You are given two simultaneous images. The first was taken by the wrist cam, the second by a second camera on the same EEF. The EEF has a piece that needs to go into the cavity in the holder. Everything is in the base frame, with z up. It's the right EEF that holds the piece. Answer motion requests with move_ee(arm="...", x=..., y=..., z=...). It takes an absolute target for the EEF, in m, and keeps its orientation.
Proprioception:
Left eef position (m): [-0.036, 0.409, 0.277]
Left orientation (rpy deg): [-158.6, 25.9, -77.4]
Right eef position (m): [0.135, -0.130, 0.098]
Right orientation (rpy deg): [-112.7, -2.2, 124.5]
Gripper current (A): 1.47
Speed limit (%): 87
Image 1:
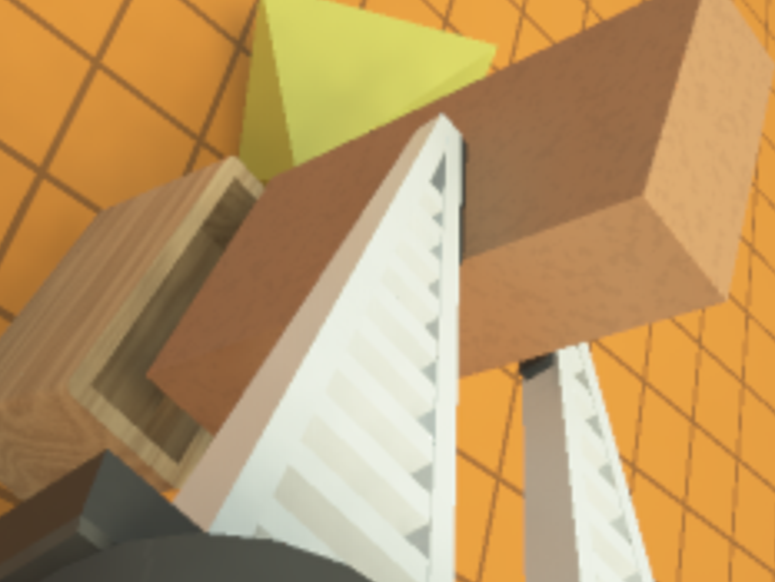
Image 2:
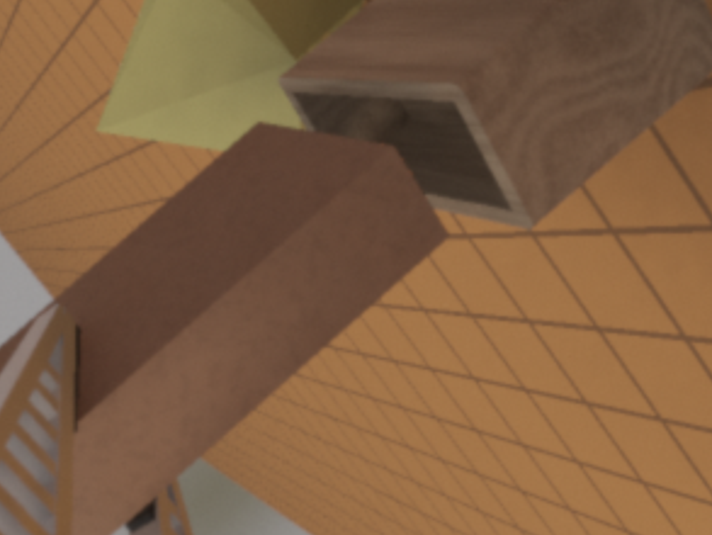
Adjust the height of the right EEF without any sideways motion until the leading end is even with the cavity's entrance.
move_ee(arm="right", x=0.135, y=-0.130, z=0.089)
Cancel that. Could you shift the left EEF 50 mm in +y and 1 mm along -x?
move_ee(arm="left", x=-0.037, y=0.459, z=0.277)
